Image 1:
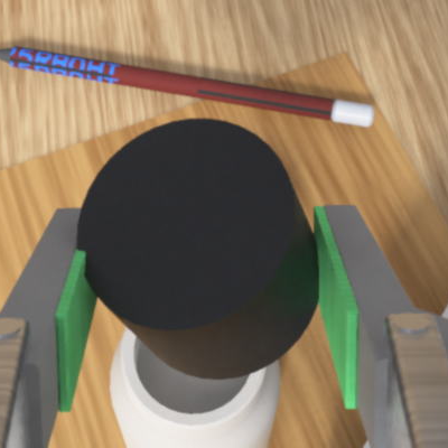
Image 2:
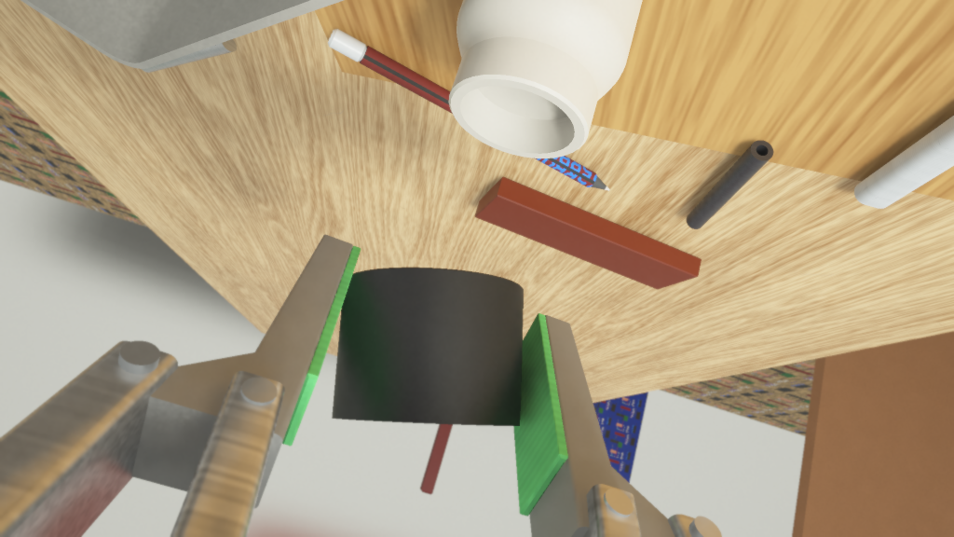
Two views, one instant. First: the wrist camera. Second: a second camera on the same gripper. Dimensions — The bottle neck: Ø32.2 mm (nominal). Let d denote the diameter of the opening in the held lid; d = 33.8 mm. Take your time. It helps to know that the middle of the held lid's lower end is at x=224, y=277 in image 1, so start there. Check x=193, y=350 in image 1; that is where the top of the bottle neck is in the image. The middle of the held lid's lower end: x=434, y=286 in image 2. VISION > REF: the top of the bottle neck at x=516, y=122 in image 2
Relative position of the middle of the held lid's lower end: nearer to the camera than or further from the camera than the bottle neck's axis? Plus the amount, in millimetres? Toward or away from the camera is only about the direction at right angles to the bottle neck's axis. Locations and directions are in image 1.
0.8 mm further
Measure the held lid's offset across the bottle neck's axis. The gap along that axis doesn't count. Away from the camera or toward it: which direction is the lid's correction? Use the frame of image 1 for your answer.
Toward the camera.
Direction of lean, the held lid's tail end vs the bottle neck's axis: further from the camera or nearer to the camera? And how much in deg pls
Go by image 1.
0.9° further
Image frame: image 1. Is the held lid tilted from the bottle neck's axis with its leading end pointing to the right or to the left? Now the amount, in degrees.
14.7° right
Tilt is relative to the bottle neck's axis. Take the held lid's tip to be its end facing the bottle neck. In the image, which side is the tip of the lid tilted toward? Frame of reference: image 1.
Right
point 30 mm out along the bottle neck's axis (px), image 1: x=191, y=304
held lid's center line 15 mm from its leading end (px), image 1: x=202, y=245
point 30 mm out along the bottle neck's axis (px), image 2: x=479, y=243
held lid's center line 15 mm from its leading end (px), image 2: x=430, y=360
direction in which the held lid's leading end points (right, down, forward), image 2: [0.04, -0.98, 0.22]
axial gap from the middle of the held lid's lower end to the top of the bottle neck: 41.8 mm
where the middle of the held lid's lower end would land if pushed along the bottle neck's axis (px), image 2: x=490, y=113
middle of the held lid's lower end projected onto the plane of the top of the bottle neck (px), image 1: x=221, y=346
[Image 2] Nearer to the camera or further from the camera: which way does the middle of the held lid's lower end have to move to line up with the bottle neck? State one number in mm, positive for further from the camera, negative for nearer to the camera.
0.2
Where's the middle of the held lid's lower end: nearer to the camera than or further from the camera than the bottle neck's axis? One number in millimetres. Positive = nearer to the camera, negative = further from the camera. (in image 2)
0.2
